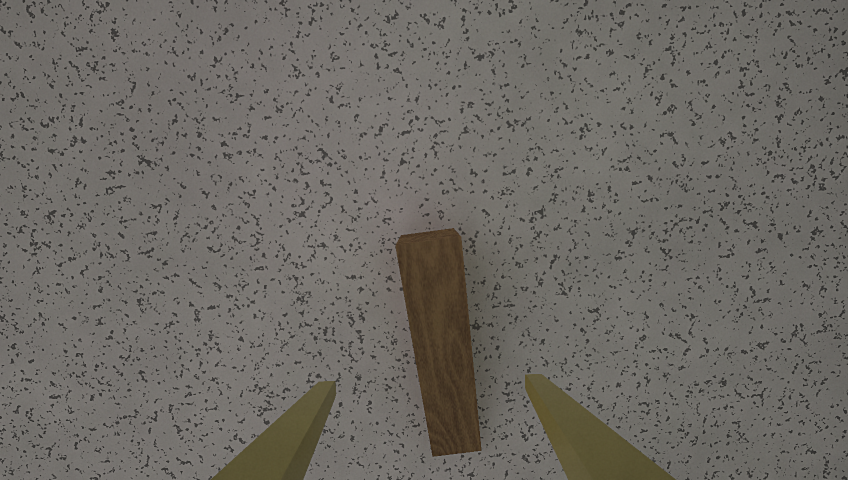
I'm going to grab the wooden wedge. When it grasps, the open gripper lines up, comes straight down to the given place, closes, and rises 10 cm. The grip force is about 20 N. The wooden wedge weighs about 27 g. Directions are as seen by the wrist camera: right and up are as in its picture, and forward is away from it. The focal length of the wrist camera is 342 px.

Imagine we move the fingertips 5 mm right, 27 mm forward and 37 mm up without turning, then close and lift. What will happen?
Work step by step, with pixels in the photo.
Open fingertips: (365, 267) and (517, 261)
Their height above the table: 15 mm
Way in: clear.
The fingers overlap it by 14 mm from their tips.
Width at the pads: 23 mm
Once gripped, the pads press on it head-on.
Weight: about 27 g
Center of mass: (439, 323), 27 mm horizontally from the middle of where it's gripped
The pads can hold that.
Answer: It's held firmly, and lifts cleanly.
